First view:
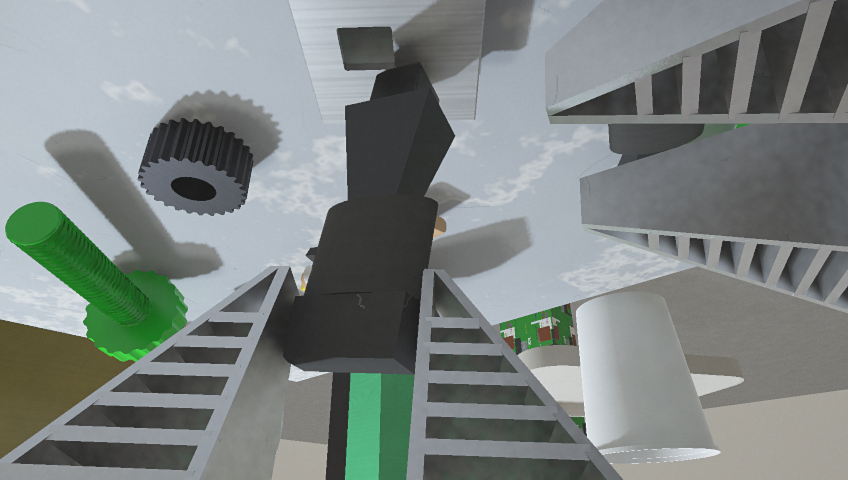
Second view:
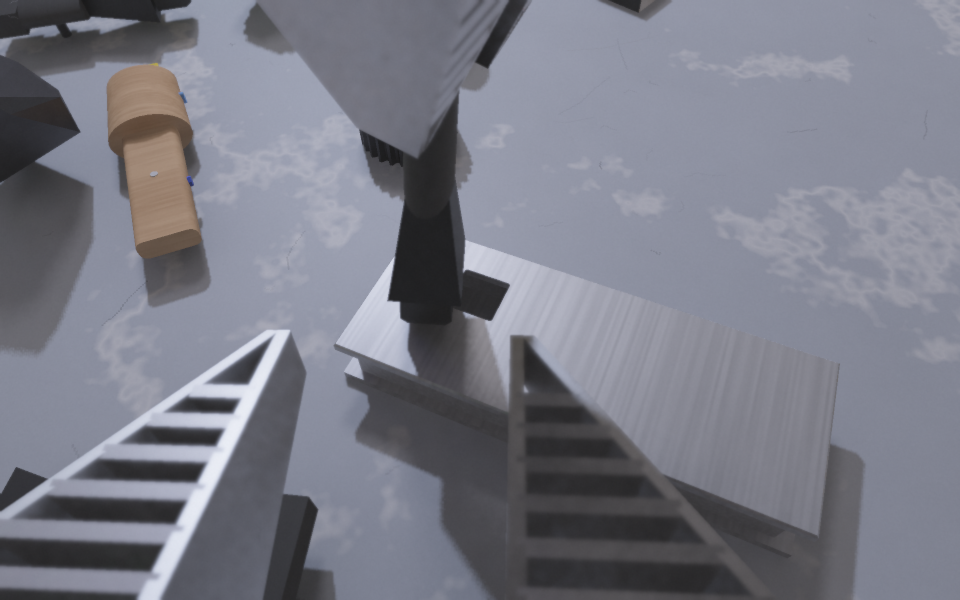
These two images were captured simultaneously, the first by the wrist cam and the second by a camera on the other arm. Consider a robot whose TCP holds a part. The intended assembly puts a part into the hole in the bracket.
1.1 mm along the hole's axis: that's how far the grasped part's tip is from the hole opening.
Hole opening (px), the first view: [366, 49]
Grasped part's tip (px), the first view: [410, 81]
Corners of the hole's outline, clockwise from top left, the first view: [335, 27], [391, 26], [395, 69], [344, 70]
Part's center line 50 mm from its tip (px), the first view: [363, 282]
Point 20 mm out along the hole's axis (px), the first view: [362, 122]
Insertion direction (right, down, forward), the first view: [-0.02, -0.87, 0.49]
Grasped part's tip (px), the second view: [427, 309]
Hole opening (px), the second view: [478, 294]
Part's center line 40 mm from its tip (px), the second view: [430, 150]
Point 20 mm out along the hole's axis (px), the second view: [476, 234]
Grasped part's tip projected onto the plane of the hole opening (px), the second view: [428, 311]
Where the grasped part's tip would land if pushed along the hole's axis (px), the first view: [410, 77]
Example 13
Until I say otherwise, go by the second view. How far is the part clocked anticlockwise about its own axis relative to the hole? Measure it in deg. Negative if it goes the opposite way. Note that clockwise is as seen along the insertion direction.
22
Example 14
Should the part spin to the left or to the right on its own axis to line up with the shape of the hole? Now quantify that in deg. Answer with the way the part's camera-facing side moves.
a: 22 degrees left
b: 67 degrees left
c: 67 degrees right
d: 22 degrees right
a
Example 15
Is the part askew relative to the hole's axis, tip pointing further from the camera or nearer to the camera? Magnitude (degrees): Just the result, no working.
Nearer, 8 degrees
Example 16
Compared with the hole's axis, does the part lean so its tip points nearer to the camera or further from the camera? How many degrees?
Nearer, 8 degrees
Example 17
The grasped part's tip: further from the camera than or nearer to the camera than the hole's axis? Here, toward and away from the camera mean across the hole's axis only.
Nearer
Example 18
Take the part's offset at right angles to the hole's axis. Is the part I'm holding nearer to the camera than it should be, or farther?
It's nearer than it should be.
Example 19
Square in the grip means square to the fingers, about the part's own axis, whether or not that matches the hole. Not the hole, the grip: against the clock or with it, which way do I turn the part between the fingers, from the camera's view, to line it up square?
with
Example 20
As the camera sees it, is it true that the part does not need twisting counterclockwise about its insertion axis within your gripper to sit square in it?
Yes
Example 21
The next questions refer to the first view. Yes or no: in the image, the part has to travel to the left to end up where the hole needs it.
Yes
